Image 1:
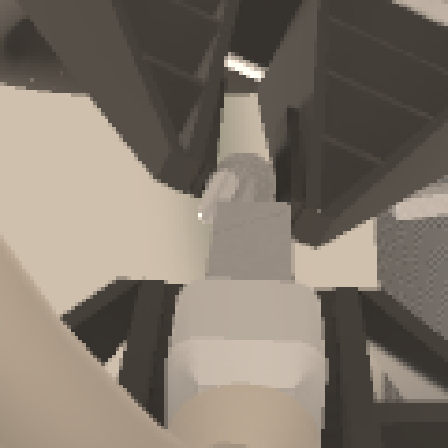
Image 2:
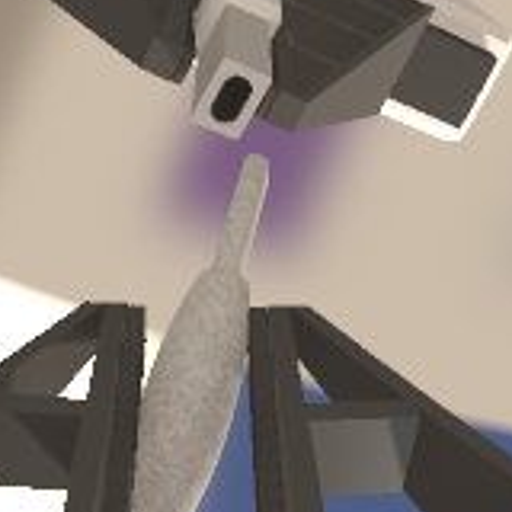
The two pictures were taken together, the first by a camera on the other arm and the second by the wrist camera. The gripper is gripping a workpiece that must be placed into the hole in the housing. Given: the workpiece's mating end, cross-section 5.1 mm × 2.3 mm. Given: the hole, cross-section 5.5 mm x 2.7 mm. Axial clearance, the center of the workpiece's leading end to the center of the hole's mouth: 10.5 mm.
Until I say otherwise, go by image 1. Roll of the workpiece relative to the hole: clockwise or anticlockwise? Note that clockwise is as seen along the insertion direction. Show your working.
Across its tip, its midline runs from (205, 190) to (230, 203)
Matched to the hole, that would run from (204, 196) to (231, 197)
So it's rolled about 24° anticlockwise
Answer: anticlockwise

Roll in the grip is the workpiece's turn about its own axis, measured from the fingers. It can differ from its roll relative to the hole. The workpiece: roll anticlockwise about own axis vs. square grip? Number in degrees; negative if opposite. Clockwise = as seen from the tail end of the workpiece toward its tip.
+3

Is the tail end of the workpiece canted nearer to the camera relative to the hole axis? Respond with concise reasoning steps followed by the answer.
Tip at (218, 197)
30 mm back along its center line: (247, 184)
If it were straight, that would be at (231, 92)
The difference has a component of 85.2 px further from the camera
At about 8.24 px/mm, that's 85.2 / 8.24 = 10.3 mm
Its tail end leans asin(10.3 / 30) = 20° that way, so its tip points nearer to the camera
Answer: no
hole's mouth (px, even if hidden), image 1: (251, 251)
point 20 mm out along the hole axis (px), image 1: (254, 156)
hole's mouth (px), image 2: (230, 100)
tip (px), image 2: (256, 170)
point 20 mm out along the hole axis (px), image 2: (226, 221)
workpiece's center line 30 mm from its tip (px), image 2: (166, 473)
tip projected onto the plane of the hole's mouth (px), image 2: (256, 112)
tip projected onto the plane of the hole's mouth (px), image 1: (211, 251)

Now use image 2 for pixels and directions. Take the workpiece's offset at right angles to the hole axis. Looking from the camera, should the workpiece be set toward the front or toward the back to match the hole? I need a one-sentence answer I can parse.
It should be set toward the front.

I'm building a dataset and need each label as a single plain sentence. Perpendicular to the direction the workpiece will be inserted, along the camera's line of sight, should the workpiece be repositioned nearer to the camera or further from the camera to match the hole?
It should be repositioned nearer to the camera.
